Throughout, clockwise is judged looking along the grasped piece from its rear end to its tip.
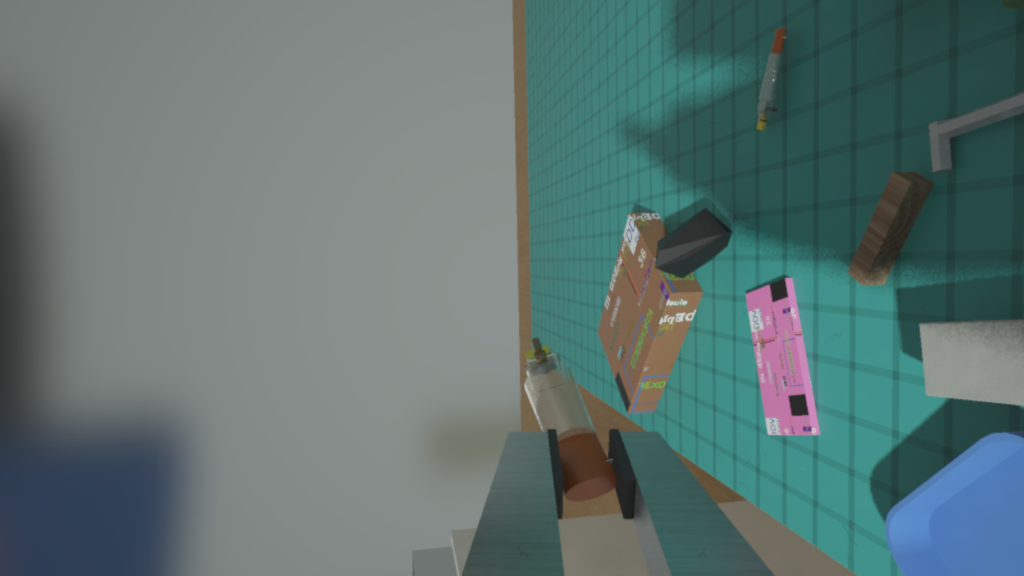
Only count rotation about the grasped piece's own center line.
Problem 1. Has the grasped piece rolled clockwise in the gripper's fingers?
no
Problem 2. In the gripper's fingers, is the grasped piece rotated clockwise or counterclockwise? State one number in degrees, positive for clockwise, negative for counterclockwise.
-16
